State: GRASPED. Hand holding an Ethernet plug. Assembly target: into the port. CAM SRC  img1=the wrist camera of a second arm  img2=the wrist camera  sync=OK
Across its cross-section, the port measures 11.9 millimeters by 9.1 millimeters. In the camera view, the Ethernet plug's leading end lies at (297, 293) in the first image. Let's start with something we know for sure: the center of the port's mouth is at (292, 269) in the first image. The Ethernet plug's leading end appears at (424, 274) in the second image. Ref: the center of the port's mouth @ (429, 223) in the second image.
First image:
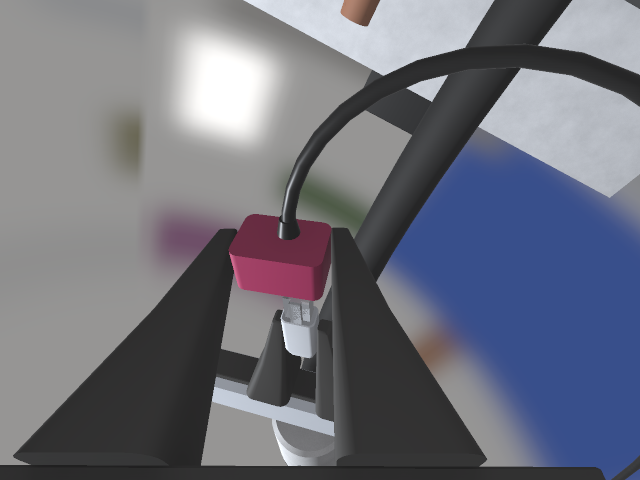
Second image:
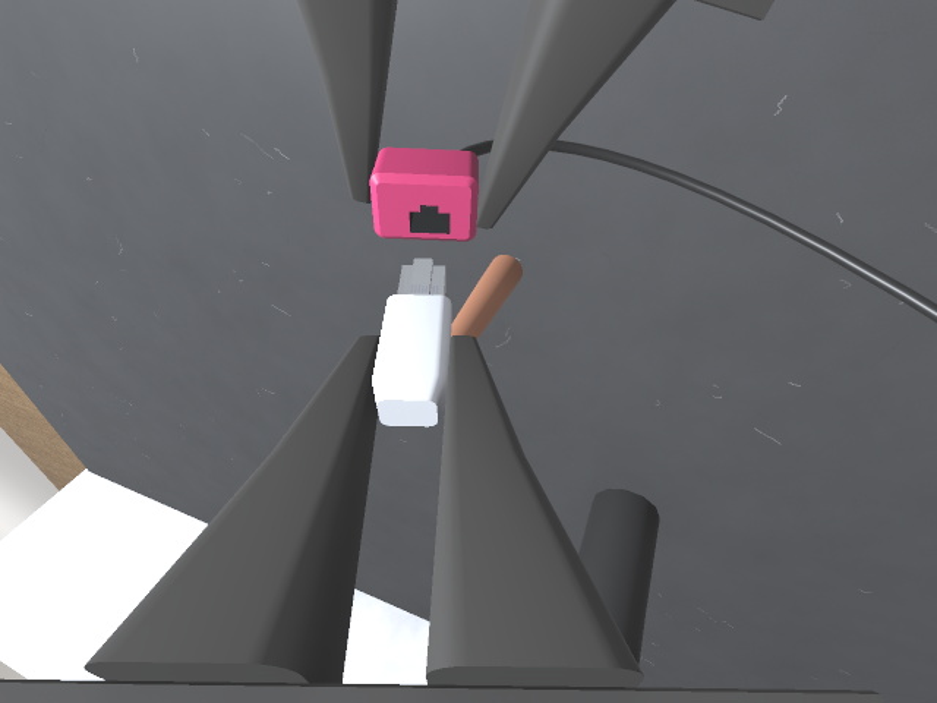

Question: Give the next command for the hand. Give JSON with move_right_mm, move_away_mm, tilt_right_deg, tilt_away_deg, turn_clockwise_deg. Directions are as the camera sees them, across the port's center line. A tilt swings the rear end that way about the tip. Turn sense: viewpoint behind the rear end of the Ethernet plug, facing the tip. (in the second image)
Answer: {"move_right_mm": -0.4, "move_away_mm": -4.3, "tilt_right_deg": 0, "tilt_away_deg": -2, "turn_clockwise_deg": 2}
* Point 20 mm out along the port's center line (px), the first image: (295, 302)
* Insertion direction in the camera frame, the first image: [-0.01, -0.72, -0.69]
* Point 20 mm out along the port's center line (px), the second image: (424, 261)
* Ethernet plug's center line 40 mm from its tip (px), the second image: (411, 386)
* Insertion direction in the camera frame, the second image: [0.01, -0.70, 0.72]
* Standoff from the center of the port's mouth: 20.0 mm
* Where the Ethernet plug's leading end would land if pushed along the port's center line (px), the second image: (429, 235)
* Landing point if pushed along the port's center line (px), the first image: (294, 261)
